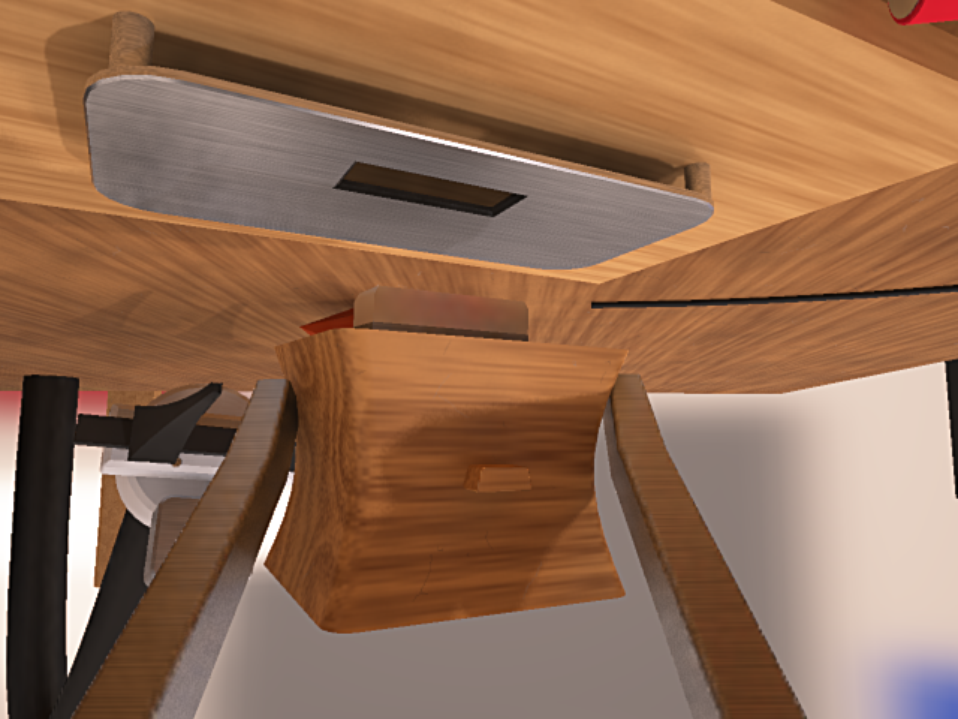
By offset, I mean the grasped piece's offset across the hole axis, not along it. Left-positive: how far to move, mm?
2.4 mm
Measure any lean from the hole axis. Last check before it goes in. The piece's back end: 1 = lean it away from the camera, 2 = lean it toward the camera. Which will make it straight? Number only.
2
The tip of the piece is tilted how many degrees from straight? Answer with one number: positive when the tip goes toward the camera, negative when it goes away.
+4°
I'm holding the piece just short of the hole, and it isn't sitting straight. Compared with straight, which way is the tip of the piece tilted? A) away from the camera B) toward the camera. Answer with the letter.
B
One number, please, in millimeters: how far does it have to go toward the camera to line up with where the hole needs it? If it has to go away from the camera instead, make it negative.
+5.5 mm
